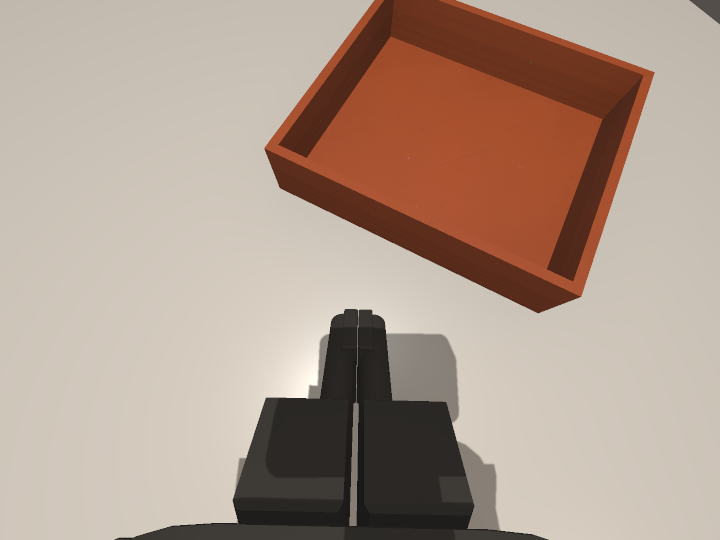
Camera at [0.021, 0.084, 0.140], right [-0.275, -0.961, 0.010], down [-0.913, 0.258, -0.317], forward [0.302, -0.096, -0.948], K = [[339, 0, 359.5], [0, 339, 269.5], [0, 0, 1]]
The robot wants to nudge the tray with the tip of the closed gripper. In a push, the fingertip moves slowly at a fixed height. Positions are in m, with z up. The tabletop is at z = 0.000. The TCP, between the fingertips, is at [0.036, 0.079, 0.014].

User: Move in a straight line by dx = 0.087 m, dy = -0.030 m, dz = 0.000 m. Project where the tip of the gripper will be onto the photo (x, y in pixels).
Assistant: [369, 131]

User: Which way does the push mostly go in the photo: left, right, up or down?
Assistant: up

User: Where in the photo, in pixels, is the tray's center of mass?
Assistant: [456, 140]

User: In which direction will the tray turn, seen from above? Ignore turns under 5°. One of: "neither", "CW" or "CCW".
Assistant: CW
